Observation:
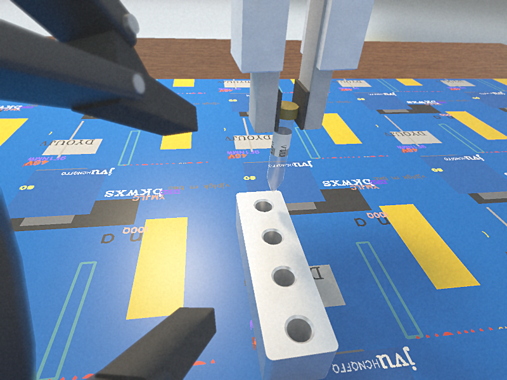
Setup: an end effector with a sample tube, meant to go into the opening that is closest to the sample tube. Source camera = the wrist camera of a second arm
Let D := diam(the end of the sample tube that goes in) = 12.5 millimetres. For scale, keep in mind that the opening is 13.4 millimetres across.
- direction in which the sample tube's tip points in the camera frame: [-0.09, 0.80, 0.59]
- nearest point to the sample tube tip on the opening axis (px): (264, 191)
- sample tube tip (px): (273, 190)
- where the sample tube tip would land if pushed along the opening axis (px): (271, 204)
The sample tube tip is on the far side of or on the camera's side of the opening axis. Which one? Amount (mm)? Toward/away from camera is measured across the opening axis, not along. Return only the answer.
far side, 2.2 mm
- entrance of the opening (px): (263, 205)
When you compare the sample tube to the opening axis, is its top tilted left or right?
right
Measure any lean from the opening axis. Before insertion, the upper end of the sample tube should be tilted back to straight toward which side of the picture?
Left
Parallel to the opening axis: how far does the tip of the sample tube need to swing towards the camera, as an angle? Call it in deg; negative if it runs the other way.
-1
